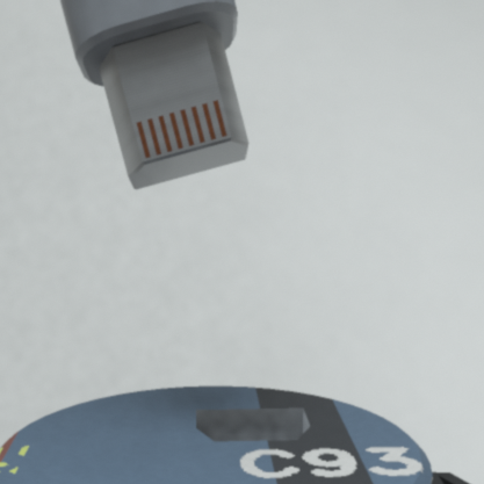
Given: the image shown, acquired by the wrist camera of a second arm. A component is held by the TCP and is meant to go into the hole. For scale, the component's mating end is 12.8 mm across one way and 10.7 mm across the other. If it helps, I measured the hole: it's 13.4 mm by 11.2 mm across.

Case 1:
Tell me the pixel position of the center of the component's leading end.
(189, 164)

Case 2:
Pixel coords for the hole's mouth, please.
(252, 424)

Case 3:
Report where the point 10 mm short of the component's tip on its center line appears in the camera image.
(164, 68)

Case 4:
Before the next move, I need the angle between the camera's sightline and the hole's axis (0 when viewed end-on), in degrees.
70°

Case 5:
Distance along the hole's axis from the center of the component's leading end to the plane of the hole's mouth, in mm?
30 mm

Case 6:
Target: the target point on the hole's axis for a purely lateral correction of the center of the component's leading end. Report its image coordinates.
(253, 161)

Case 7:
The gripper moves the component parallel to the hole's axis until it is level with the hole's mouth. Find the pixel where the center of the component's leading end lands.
(194, 434)

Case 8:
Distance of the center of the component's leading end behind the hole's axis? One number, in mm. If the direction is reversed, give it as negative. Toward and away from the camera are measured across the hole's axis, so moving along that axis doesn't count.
-3

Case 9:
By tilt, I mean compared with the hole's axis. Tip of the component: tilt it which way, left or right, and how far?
14° to the left

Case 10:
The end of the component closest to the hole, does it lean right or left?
It leans right.

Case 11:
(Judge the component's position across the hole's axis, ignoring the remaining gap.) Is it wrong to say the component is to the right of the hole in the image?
Yes

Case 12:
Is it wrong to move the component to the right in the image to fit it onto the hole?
No

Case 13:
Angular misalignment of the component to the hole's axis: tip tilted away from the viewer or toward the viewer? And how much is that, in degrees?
toward, 15°
